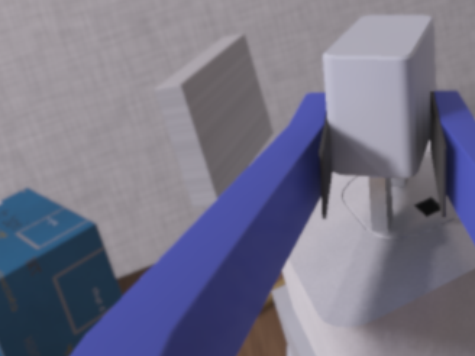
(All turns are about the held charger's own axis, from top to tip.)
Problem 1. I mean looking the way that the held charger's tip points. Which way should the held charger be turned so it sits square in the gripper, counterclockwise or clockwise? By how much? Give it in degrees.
13° counterclockwise
